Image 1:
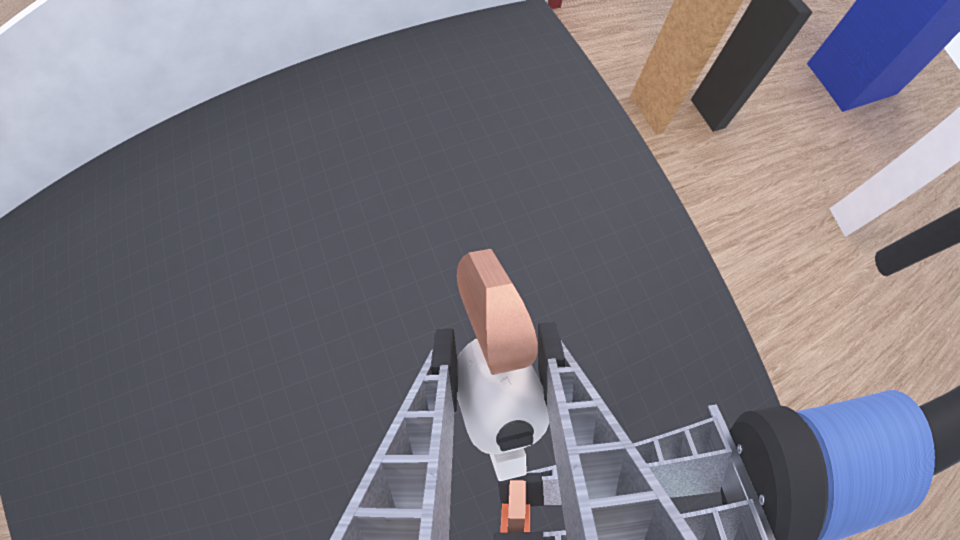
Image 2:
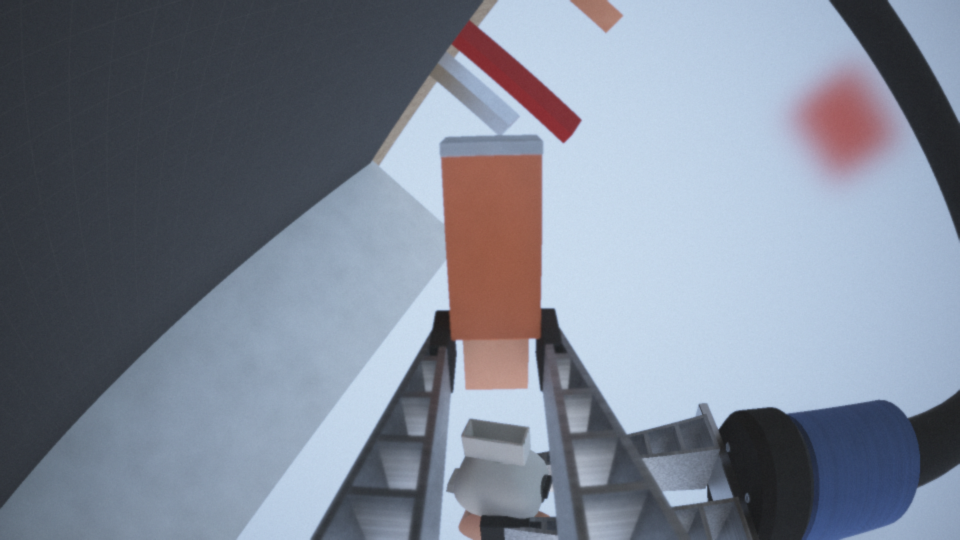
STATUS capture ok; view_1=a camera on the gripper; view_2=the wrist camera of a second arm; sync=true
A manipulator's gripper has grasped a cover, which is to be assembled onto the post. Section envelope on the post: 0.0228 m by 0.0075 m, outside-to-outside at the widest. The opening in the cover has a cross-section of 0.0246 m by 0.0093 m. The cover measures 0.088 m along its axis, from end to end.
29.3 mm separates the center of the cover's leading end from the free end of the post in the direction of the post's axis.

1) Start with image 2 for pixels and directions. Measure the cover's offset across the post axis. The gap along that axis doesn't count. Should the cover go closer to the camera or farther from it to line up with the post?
Closer
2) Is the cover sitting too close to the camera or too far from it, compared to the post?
Too far
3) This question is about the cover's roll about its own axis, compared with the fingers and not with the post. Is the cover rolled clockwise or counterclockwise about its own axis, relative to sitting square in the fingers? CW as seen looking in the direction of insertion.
Counterclockwise
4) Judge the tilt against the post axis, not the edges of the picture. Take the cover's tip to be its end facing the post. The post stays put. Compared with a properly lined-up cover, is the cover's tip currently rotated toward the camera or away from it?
The tip is rotated 3.8° toward the camera.
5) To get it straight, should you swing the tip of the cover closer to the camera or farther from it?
farther
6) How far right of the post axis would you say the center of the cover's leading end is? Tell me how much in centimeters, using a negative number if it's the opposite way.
-0.1
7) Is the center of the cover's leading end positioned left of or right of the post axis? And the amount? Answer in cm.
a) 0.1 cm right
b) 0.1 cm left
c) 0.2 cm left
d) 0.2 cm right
b
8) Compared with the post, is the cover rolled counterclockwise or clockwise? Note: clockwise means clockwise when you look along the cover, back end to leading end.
Counterclockwise
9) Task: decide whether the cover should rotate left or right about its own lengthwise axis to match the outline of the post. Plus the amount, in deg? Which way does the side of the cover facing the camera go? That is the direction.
Right, 17.4°
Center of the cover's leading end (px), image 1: [504, 454]
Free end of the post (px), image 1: [517, 498]
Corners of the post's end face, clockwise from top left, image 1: [509, 480], [525, 480], [525, 518], [508, 518]
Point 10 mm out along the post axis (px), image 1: [518, 485]
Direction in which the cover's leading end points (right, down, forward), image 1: [0.08, 0.88, 0.47]
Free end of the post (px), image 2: [496, 383]
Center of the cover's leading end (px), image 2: [495, 431]
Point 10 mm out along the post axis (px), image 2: [496, 404]
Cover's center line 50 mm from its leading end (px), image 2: [503, 502]
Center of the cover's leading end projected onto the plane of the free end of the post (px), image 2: [494, 373]
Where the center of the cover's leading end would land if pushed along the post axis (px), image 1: [502, 497]
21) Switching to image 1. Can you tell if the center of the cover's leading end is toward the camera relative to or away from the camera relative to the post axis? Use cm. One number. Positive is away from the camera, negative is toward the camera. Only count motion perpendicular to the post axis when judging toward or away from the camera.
0.1
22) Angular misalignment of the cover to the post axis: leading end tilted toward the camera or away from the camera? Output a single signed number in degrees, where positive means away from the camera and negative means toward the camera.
3.9
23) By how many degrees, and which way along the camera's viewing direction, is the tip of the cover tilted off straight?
3.9° away from the camera
